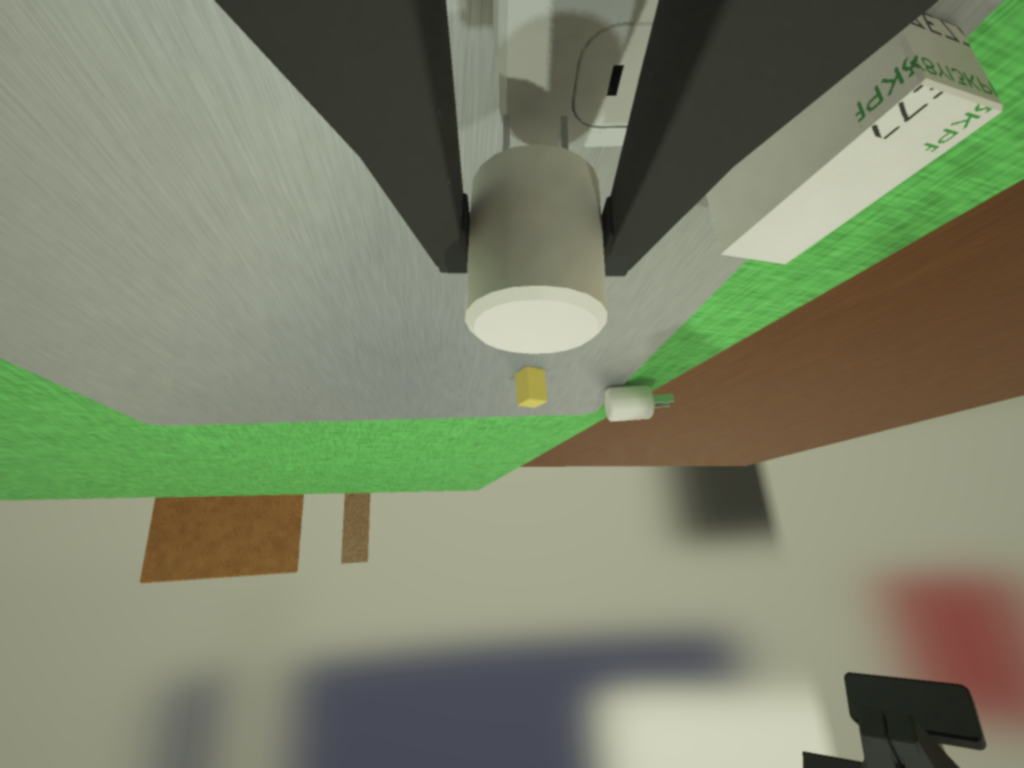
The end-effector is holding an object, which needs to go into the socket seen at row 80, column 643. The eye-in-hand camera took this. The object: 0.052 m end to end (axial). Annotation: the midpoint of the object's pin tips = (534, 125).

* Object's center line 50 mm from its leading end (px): (535, 322)
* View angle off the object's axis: 42 degrees
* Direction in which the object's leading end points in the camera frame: [0.01, -0.94, 0.33]
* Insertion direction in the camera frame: [-0.06, -0.94, 0.34]
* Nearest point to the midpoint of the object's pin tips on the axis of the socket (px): (646, 90)
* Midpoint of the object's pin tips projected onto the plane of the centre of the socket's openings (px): (533, 116)
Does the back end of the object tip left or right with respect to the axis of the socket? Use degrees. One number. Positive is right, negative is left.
-4
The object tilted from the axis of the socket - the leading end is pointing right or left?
Right
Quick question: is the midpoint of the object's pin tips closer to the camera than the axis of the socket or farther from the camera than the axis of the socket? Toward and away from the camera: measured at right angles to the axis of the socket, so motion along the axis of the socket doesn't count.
Farther
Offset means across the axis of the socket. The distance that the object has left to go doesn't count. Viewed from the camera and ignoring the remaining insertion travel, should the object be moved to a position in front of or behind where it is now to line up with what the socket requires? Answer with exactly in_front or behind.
in_front
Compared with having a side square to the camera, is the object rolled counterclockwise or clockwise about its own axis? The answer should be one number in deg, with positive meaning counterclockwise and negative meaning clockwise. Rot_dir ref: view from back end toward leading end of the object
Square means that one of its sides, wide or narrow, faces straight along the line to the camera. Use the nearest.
-4
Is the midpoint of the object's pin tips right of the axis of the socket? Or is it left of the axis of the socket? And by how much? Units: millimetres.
Left, 24.9 mm
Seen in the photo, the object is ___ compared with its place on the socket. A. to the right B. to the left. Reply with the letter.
B
